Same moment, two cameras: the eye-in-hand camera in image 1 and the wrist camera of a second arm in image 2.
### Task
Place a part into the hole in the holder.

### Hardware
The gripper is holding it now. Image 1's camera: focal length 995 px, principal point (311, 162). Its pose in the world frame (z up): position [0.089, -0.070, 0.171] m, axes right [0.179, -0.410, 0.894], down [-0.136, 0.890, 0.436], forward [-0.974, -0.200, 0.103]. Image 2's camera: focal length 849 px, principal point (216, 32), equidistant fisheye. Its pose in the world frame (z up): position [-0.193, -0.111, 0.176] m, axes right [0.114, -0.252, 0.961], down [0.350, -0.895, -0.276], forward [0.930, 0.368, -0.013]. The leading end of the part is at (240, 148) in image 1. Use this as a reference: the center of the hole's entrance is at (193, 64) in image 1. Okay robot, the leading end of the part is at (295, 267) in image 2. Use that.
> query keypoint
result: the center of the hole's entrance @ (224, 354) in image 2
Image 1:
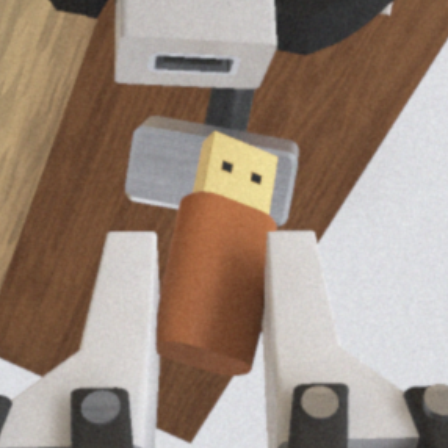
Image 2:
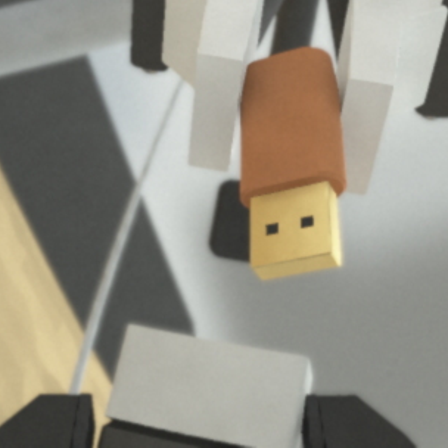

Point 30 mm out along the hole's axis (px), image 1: (197, 239)
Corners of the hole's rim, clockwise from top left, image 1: (156, 55), (234, 59), (229, 72), (153, 69)
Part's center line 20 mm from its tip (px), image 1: (221, 256)
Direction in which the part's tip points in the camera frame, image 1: [0.11, -0.84, 0.52]
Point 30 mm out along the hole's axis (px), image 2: (265, 164)
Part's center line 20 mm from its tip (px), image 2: (291, 151)
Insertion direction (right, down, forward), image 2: [-0.21, 0.83, -0.52]
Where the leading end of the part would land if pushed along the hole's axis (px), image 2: (277, 358)
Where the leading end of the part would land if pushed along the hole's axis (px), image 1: (237, 75)
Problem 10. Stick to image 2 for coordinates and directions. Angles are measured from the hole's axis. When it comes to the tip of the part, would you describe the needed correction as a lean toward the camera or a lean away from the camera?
Away
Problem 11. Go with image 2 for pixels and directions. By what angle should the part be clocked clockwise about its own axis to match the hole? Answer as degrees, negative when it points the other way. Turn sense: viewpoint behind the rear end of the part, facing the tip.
-17
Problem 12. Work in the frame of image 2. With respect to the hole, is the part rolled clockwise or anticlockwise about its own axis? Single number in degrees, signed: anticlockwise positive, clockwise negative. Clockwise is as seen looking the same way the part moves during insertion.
-17
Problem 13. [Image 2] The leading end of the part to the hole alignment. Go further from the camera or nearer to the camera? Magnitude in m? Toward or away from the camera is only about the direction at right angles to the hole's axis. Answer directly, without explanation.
0.005 m further
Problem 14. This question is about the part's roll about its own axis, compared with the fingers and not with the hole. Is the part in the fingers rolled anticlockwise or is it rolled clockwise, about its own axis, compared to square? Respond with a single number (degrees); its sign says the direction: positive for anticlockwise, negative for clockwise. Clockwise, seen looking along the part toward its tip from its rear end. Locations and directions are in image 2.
-26
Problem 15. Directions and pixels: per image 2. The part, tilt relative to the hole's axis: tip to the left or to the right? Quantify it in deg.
11° right
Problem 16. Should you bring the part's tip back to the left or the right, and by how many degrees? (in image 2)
The left, 11°
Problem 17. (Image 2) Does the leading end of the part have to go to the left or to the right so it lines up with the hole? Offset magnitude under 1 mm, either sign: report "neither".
Left
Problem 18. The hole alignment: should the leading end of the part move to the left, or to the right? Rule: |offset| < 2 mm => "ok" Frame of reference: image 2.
Left
